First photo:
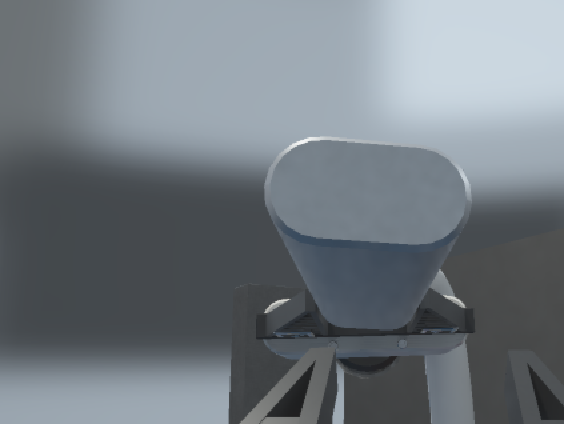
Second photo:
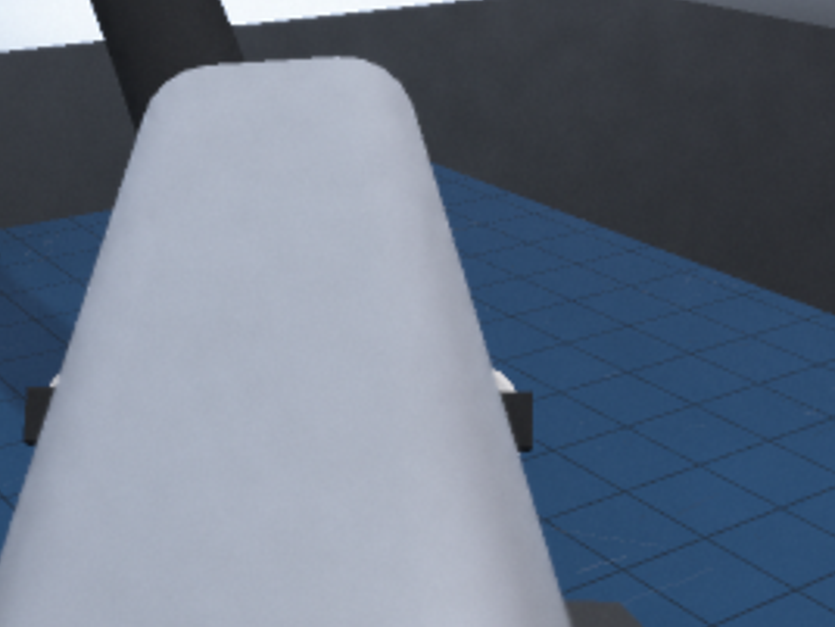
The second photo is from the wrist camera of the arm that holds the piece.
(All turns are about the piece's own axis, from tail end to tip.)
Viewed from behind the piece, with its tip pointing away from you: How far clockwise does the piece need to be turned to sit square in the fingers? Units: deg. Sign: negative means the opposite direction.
5
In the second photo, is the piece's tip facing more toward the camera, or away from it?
away
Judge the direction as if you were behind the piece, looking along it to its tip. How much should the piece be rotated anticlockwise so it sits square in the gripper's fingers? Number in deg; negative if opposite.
-5
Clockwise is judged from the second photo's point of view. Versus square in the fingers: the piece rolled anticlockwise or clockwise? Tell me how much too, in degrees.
5° anticlockwise
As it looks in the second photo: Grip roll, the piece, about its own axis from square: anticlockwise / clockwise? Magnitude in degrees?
5° anticlockwise
